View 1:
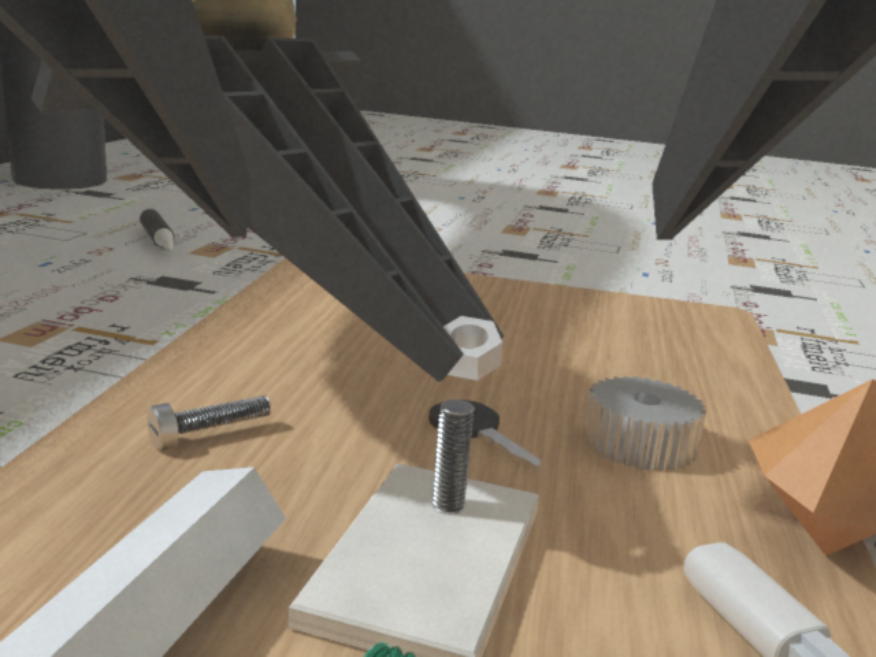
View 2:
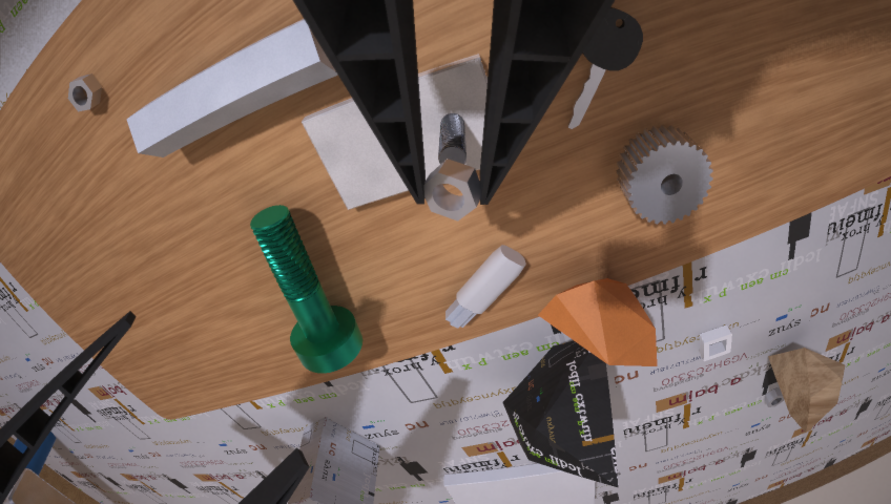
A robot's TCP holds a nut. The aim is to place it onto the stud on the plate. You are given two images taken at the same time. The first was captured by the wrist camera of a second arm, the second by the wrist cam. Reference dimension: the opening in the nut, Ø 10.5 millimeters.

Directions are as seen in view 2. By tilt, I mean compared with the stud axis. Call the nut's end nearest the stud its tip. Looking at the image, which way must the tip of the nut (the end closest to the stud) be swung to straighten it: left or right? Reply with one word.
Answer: left
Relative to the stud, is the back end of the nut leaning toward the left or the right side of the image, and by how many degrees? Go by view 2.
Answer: Toward the left side, 18 degrees
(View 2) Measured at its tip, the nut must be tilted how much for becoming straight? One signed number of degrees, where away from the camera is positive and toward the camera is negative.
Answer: +7°
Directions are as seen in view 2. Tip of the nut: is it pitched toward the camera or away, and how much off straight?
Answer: Toward, 7°
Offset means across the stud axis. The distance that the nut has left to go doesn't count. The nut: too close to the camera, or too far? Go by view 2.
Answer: Too far
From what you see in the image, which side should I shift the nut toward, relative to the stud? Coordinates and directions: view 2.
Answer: The left
